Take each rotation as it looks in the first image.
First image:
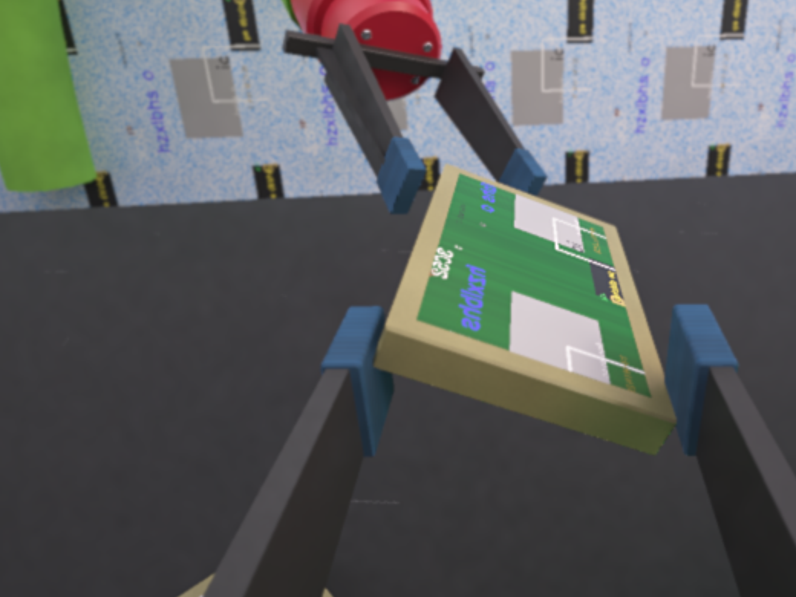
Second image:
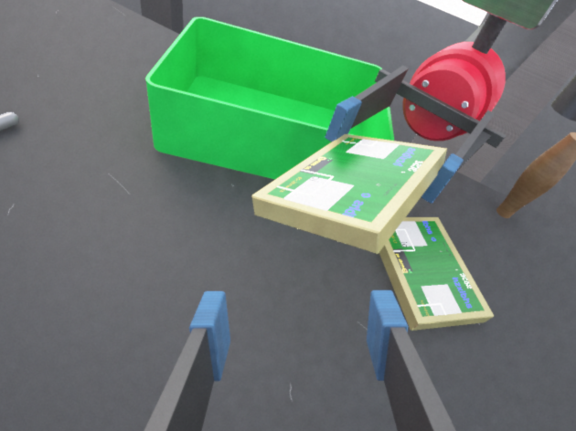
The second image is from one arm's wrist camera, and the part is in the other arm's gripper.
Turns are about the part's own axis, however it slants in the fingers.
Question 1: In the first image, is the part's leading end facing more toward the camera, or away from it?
away
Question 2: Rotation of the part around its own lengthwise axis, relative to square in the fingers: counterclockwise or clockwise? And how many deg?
22.7 degrees clockwise
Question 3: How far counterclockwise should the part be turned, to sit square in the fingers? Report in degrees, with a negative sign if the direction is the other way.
22.7
